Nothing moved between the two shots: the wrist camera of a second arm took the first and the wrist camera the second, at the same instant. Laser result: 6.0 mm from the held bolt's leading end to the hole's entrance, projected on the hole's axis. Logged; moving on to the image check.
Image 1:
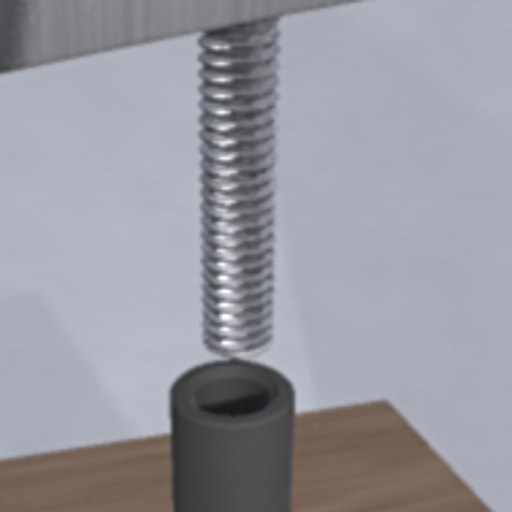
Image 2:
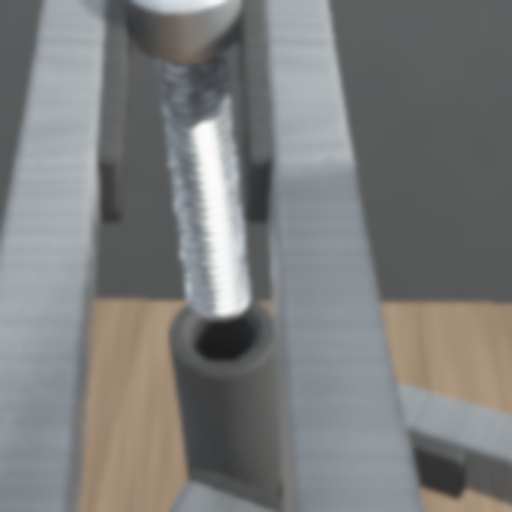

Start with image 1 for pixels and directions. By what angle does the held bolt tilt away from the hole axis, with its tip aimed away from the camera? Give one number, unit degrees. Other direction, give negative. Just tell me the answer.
-1
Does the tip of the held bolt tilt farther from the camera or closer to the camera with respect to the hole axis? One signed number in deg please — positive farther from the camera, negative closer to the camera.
-1
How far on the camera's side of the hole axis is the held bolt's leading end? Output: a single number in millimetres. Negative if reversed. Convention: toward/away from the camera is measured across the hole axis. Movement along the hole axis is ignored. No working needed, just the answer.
-0.3
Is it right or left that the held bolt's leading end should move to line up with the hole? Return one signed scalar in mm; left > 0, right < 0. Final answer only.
+0.6
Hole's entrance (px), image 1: (232, 390)
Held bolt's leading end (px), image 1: (237, 342)
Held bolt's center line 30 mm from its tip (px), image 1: (238, 64)
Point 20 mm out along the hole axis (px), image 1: (232, 224)
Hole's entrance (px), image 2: (222, 331)
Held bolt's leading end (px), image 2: (218, 297)
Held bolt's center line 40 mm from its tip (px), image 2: (191, 61)
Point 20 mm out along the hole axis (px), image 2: (211, 226)
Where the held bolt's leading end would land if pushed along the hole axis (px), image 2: (222, 327)
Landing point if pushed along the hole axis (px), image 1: (237, 389)
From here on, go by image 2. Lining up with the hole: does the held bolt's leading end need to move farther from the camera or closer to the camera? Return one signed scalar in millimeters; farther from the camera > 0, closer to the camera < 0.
-0.6
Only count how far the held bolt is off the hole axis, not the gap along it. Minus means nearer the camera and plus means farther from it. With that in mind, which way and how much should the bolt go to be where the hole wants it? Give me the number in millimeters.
-0.6 mm
